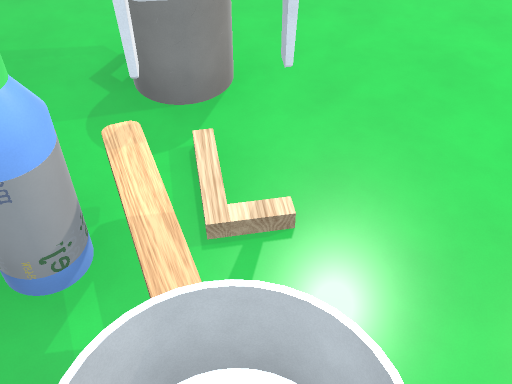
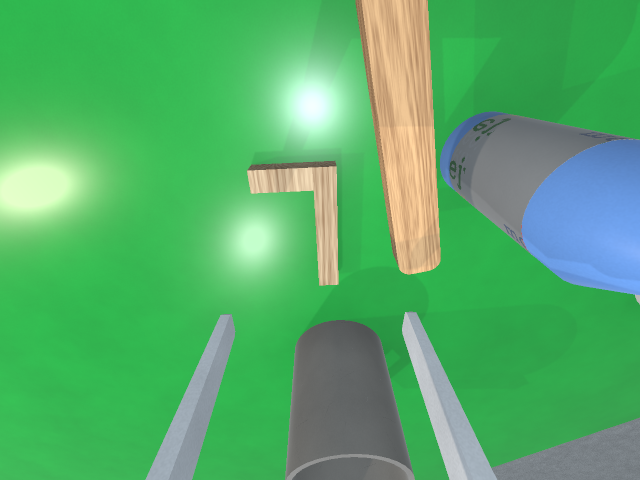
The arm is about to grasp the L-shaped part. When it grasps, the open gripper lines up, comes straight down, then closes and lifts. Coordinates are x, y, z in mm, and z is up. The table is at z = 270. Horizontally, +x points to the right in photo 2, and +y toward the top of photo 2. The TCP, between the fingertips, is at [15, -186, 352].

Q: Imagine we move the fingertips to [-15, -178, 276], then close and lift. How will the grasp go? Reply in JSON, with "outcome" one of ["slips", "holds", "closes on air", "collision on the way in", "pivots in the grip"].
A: {"outcome": "collision on the way in"}

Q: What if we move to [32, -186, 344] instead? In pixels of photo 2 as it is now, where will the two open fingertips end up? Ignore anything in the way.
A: [270, 310] and [431, 308]

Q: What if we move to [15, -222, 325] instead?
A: [253, 333] and [383, 331]
